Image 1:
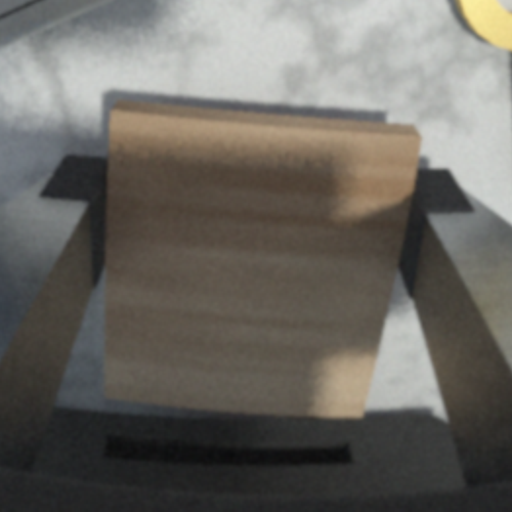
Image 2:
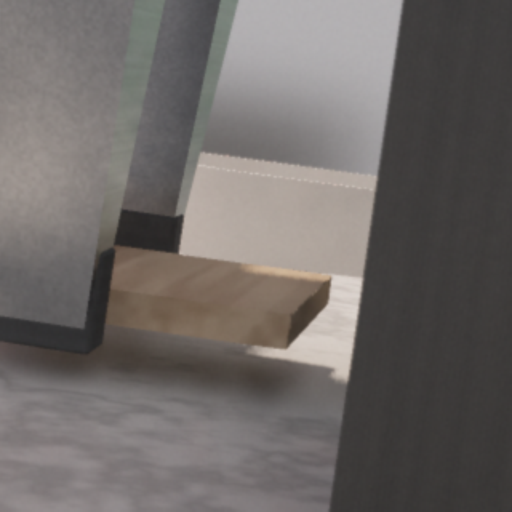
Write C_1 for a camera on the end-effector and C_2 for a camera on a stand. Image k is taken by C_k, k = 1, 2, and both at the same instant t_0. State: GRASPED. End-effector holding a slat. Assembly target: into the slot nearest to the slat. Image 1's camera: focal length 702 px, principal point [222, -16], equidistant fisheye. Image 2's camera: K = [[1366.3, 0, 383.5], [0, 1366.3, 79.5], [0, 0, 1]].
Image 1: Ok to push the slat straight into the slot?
No. Swing the slat's tail end 2° to the left, pivoting on its leading end. Twist it 2° anticlockwise, as seen from its tail end. Then guide it straight in.
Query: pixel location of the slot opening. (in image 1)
[228, 453]
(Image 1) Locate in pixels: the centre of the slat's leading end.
[234, 402]
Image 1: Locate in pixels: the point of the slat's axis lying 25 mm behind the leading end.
[248, 288]
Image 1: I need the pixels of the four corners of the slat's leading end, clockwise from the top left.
[109, 379], [358, 399], [362, 418], [104, 398]
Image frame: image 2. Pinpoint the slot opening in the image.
[393, 320]
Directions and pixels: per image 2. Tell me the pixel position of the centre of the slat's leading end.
[311, 309]
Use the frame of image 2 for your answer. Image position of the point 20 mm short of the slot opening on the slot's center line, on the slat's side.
[272, 302]
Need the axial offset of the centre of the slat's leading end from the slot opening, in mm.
13.5 mm
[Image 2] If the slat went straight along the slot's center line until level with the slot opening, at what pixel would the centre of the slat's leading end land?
[393, 321]
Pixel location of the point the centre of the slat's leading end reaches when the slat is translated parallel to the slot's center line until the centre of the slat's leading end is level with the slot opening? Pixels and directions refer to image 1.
[230, 452]
